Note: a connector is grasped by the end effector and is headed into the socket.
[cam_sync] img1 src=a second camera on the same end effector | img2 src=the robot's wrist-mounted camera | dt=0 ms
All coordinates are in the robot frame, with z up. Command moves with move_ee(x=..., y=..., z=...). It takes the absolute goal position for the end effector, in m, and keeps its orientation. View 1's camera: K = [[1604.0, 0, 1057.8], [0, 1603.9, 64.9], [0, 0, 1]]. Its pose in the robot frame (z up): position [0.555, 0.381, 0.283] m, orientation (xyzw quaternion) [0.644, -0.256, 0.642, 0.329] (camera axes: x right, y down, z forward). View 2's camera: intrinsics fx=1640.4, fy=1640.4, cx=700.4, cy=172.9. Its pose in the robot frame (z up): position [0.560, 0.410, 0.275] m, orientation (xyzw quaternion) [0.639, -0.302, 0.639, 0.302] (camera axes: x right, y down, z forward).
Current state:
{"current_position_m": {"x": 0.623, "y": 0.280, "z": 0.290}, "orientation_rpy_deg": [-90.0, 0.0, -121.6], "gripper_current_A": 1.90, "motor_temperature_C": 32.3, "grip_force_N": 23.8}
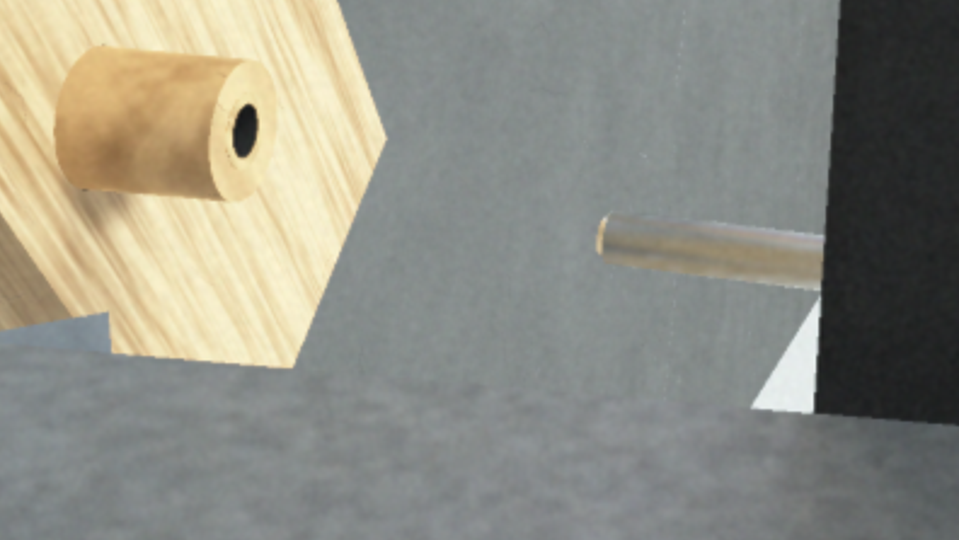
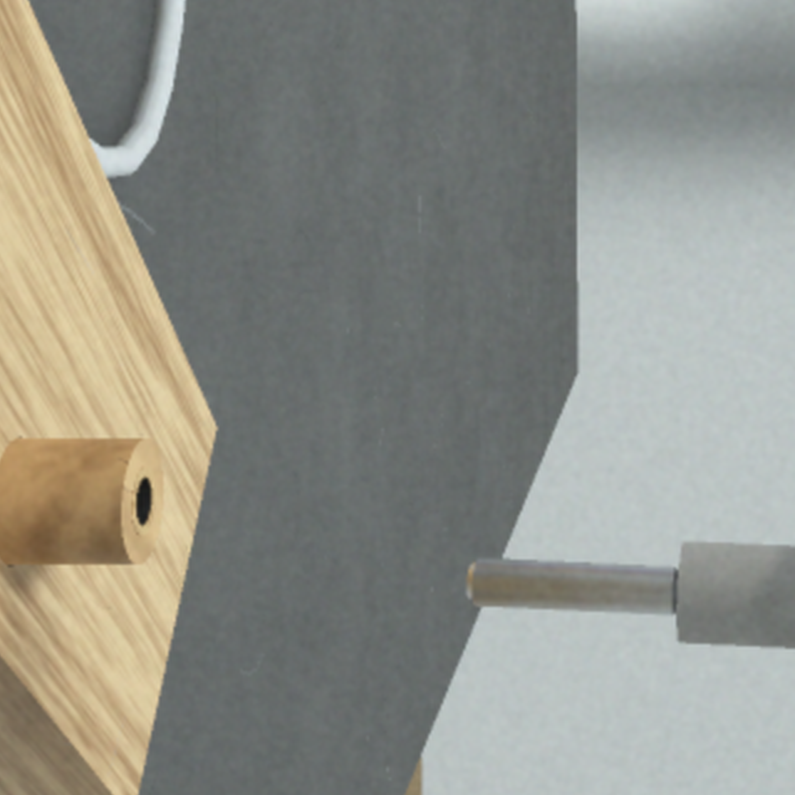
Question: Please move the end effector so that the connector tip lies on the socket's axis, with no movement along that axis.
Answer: move_ee(x=0.634, y=0.274, z=0.290)
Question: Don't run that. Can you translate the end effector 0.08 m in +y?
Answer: move_ee(x=0.623, y=0.360, z=0.290)
